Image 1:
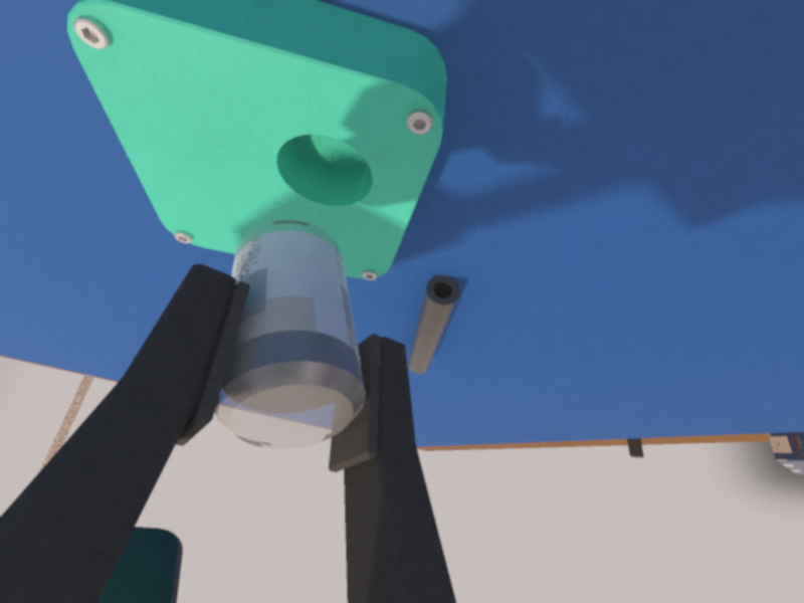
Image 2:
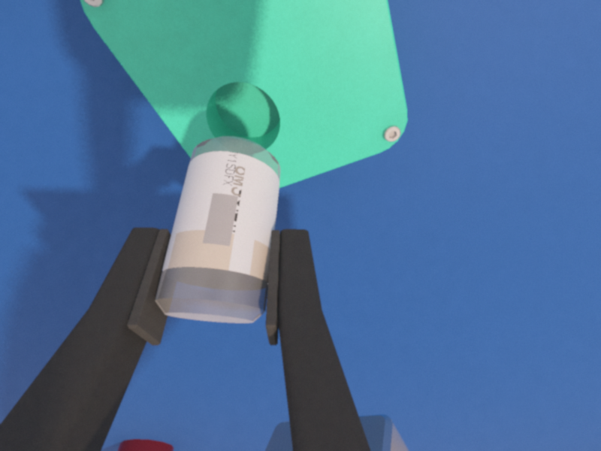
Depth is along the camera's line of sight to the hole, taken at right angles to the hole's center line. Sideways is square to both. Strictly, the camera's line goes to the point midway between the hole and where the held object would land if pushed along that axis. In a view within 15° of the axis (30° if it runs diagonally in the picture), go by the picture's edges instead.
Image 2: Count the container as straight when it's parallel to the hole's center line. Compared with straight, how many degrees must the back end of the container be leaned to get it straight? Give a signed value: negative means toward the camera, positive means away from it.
-24°
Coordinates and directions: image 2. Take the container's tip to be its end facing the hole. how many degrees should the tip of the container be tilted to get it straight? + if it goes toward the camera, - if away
-24°
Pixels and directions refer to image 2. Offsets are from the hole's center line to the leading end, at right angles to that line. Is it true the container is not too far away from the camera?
Yes
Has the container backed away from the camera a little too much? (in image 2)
No
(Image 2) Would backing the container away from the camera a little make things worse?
No
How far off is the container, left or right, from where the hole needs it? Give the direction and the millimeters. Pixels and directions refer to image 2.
1.9 mm right
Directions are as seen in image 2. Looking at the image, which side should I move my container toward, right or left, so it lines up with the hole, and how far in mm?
Left, 1.9 mm
